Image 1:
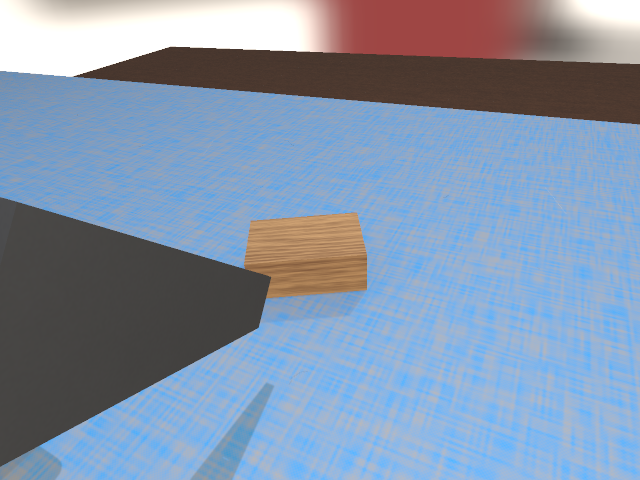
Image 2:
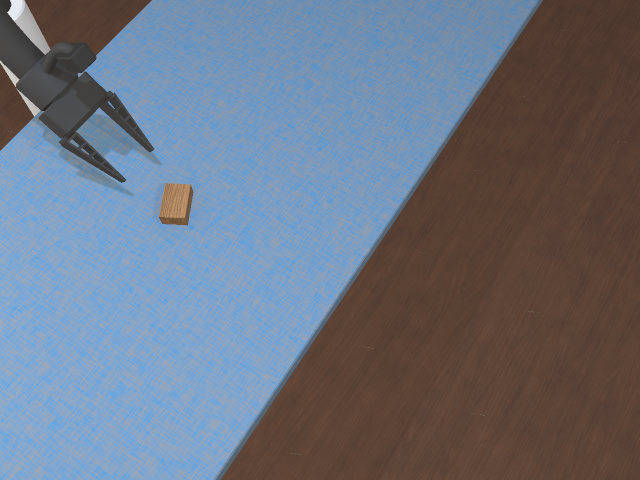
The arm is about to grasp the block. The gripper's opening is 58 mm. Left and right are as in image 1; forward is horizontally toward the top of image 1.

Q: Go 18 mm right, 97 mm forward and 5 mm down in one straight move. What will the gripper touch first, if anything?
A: Nothing
